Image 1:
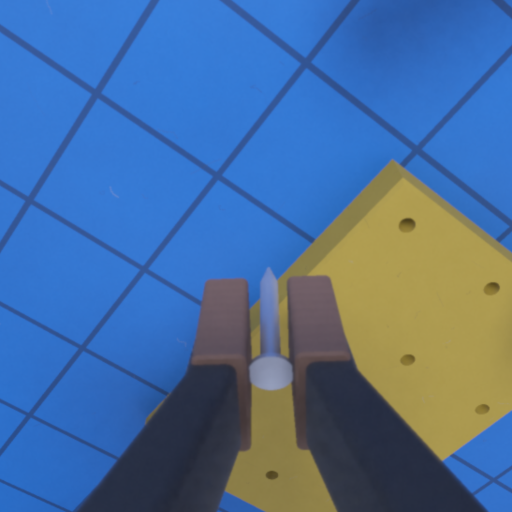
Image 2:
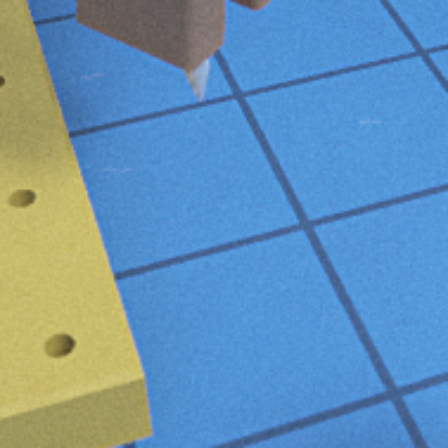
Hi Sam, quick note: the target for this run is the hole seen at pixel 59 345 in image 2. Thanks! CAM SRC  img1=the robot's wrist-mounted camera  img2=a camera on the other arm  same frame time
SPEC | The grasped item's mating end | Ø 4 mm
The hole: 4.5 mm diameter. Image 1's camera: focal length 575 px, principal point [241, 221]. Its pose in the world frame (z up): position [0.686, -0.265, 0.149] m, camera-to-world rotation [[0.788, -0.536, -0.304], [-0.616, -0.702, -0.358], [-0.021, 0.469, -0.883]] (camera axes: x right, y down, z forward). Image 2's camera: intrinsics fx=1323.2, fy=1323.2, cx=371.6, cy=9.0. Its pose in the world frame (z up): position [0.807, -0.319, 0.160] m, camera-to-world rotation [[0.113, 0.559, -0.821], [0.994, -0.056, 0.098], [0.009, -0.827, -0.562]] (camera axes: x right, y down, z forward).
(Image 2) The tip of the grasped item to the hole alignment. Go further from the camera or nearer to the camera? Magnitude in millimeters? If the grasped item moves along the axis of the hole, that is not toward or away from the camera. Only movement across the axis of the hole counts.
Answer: 27.6 mm nearer

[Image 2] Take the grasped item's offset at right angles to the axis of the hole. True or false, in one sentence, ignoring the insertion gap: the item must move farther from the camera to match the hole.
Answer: False, it must not move farther from the camera.

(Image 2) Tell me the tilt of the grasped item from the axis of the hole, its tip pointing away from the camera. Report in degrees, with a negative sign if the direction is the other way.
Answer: -3

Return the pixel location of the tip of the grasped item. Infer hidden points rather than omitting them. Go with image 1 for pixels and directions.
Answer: [268, 268]

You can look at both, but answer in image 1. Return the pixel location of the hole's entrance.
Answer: [407, 225]

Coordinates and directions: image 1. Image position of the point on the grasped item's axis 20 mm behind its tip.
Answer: [269, 324]

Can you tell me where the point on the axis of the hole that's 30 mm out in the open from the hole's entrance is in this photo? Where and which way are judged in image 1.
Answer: [438, 290]

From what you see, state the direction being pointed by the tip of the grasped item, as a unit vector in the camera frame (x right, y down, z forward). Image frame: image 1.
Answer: [0.03, -0.52, 0.85]

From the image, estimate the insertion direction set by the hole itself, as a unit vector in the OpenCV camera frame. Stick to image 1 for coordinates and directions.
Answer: [0.02, -0.47, 0.88]

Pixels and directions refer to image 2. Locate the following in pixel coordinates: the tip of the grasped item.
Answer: [200, 100]

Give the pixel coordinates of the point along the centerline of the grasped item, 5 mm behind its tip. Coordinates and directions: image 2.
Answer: [196, 74]

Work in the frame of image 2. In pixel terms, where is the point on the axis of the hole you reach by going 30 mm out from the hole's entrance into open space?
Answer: [30, 187]

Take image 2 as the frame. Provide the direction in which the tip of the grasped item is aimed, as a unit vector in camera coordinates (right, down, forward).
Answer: [0.04, 0.85, 0.53]

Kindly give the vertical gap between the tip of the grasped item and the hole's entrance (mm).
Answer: 18.9

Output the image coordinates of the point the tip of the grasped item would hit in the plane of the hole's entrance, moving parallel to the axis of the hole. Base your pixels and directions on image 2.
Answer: [207, 191]

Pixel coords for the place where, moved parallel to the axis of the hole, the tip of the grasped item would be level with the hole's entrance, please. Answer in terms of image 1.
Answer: [267, 229]

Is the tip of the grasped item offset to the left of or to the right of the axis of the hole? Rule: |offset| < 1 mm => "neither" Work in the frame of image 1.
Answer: left
